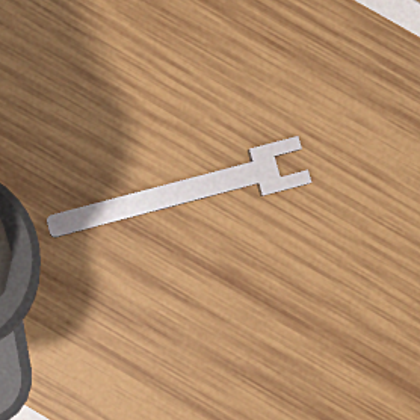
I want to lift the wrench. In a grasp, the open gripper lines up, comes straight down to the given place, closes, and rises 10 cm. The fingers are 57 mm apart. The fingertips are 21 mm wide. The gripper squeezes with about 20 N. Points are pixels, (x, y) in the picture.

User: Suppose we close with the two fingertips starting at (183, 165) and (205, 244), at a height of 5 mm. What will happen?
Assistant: It's held firmly, and lifts cleanly.
